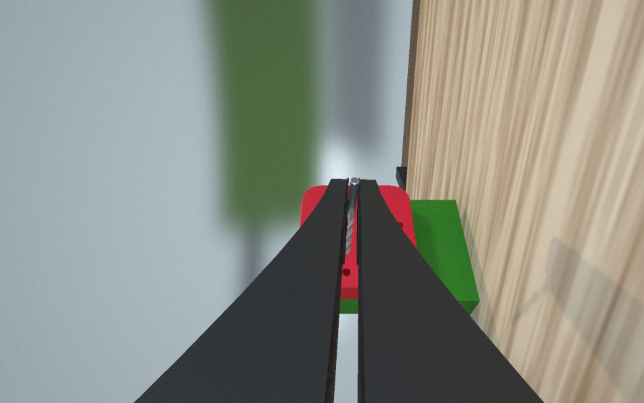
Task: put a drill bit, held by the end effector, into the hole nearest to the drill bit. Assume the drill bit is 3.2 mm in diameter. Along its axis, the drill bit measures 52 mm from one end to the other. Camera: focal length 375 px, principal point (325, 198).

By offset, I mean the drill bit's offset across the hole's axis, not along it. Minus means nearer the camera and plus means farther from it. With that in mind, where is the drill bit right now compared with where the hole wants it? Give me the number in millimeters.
+1.2 mm
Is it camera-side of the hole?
No.
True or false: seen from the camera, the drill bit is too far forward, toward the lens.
False
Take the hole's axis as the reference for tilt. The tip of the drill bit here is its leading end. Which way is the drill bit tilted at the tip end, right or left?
Left
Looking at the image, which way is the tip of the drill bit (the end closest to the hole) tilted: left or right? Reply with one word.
left
